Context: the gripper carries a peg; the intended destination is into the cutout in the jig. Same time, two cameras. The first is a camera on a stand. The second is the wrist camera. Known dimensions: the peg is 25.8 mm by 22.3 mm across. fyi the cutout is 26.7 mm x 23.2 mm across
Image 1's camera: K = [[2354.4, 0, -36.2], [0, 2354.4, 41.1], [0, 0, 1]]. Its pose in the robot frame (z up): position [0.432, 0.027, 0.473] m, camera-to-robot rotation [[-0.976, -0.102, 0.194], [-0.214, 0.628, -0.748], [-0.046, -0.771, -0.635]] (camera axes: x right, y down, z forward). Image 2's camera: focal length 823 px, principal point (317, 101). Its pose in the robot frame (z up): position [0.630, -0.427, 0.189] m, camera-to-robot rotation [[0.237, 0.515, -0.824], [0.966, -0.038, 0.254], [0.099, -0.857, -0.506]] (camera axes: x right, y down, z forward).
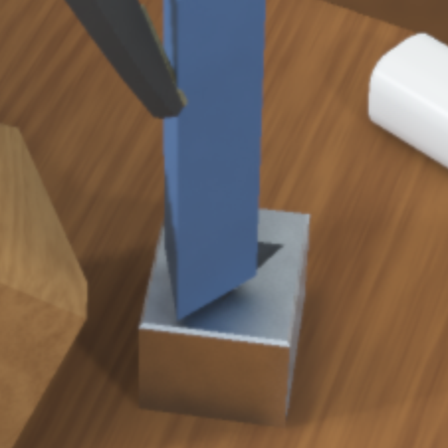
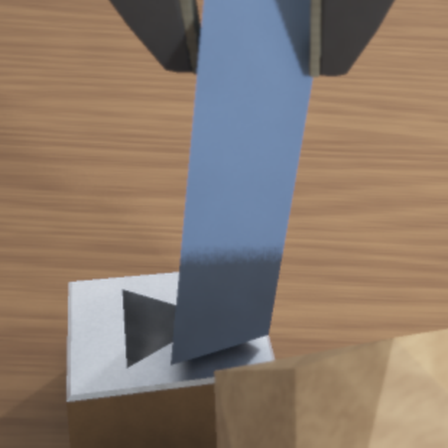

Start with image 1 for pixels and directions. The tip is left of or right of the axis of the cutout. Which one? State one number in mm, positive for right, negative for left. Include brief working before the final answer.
Tip at (199, 283), cutout at (230, 259)
Gap along the axis ≈ 2.2 mm
Pushed straight in, it lands at (199, 289)
Its miss has a component of 30.6 px left
Scale that way ≈ 3.84 px/mm
Offset = 30.6 / 3.84 = 8.0 mm
Answer: -8.0

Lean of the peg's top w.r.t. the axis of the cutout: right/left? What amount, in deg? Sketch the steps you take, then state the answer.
Tip at (199, 283)
50 mm back along its center line: (200, 147)
If it were straight, that would be at (202, 139)
The difference has a component of 1.9 px left
At about 4.09 px/mm, that's 1.9 / 4.09 = 0.5 mm
Its top leans asin(0.5 / 50) = 1° that way, so its tip points right
Answer: 1° left

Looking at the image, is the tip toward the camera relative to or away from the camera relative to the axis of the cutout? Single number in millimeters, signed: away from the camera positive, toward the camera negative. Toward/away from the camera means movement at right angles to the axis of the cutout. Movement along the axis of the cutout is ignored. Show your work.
Image 1: tip at (199, 283), cutout at (230, 259)
Image 2: tip at (208, 331), cutout at (155, 323)
Let g be the gap along the axis, d the offset away from image 1's camera, and s the offset to the right in image 1
s ≈ -7.9 mm
In image 1 it looks -6.6 mm out along the axis: 0.71 g + 0.7 d + 0.01 s = -6.6
In image 2 it looks 12.8 mm across the axis (right is positive): -0.98 d - 0.18 s = 12.8
Solving: g = 2.3 mm, d = -11.6 mm
Answer: -11.6

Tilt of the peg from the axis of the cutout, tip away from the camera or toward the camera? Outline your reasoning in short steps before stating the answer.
Tip at (199, 283)
50 mm back along its center line: (200, 147)
If it were straight, that would be at (202, 139)
The difference has a component of 7.3 px toward the camera
At about 2.73 px/mm, that's 7.3 / 2.73 = 2.7 mm
Its top leans asin(2.7 / 50) = 3° that way, so its tip points away from the camera
Answer: away

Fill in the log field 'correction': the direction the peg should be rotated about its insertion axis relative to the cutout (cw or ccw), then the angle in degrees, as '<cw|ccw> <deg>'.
ccw 14

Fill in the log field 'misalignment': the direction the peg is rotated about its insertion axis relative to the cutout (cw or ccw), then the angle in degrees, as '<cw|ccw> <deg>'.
cw 14
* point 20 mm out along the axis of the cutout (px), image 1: (232, 203)
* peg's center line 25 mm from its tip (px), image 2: (217, 254)
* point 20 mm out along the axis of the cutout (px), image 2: (155, 263)
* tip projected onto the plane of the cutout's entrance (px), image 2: (208, 337)

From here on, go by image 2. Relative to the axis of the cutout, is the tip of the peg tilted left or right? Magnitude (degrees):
3° left

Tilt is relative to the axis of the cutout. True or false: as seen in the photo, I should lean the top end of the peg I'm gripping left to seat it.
True
